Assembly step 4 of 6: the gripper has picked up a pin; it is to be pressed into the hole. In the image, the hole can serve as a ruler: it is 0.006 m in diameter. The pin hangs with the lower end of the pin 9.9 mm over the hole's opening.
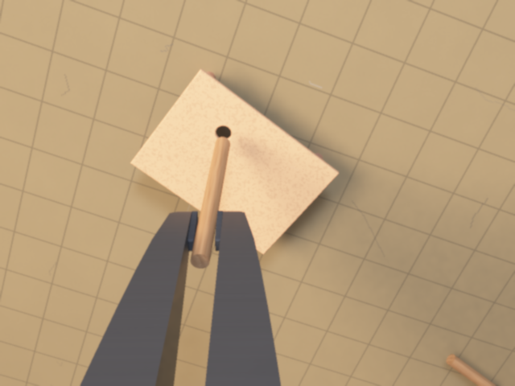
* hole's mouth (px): (223, 133)
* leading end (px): (222, 143)
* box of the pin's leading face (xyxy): [215, 137, 230, 149]
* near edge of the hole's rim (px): (225, 126)
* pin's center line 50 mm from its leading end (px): (206, 230)
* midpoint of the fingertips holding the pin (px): (207, 215)
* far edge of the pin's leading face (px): (221, 149)
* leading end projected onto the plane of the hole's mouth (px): (225, 133)
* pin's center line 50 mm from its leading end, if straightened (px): (207, 206)

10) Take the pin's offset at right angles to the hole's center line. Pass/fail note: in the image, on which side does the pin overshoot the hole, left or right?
Right

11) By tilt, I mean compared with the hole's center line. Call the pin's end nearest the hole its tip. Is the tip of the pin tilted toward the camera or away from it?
toward

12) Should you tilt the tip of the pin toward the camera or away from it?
away

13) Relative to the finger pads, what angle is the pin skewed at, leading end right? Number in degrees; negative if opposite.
+3.5
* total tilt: 9.5°
